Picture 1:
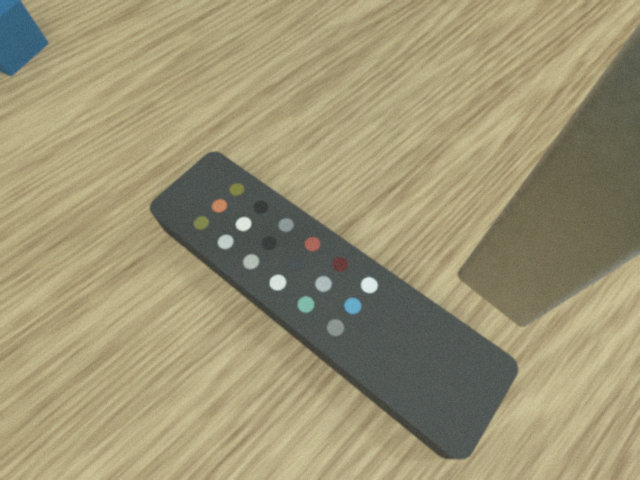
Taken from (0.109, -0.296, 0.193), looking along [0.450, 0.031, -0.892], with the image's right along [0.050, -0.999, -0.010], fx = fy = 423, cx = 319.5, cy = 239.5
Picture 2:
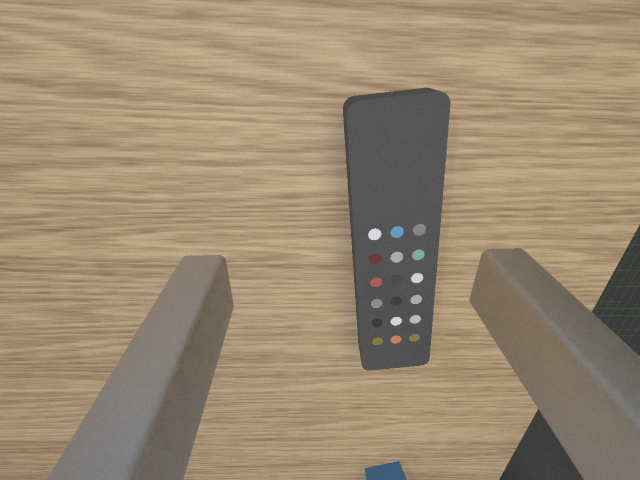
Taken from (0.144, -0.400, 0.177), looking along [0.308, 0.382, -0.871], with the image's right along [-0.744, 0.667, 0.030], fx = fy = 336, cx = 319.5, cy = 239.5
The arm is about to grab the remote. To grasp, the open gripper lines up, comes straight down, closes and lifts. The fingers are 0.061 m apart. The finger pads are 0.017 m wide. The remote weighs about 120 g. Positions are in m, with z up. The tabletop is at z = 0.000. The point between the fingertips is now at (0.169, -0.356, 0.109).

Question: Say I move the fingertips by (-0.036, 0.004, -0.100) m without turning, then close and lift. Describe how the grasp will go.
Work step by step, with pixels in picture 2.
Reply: Open fingertips: (329, 120) and (456, 118)
Their height above the table: 0.009 m
Way in: clear.
The fingers overlap it by 0.010 m from their tips.
Width at the pads: 0.047 m
Once gripped, the pads press on it head-on.
Weight: about 120 g
Center of mass: (393, 254), 0.076 m horizontally from the middle of where it's gripped
The pads can hold that.
Answer: It's held firmly, and lifts cleanly.

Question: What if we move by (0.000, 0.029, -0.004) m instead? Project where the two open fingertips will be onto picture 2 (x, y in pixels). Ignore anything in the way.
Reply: (310, 334) and (517, 328)

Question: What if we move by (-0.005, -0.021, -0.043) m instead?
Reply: (217, 159) and (400, 156)

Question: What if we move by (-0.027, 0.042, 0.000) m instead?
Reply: (416, 320) and (636, 314)

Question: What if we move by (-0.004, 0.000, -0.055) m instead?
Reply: (266, 191) and (423, 188)
